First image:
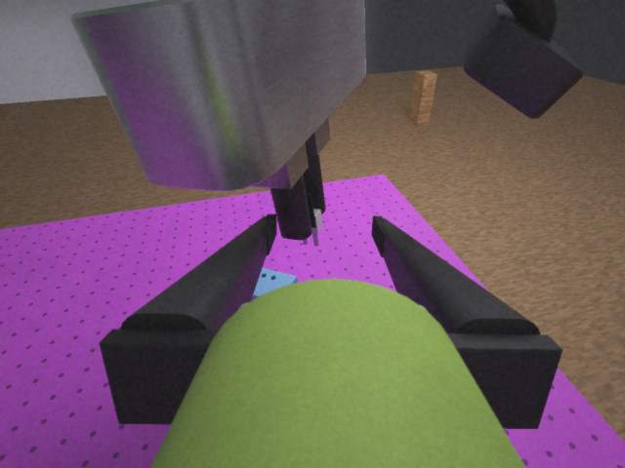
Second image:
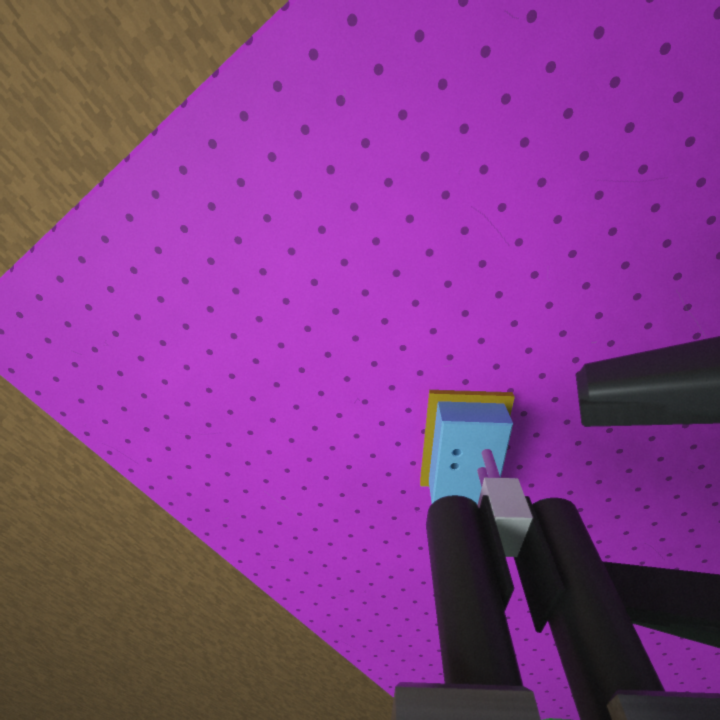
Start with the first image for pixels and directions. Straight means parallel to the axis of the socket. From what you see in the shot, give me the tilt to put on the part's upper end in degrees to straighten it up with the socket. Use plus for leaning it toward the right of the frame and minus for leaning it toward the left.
5°
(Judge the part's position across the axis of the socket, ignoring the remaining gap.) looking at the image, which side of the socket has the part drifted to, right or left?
right
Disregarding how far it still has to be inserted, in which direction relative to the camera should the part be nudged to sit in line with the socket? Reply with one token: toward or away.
away
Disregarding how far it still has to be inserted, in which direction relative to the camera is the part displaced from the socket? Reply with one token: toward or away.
toward
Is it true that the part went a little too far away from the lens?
No
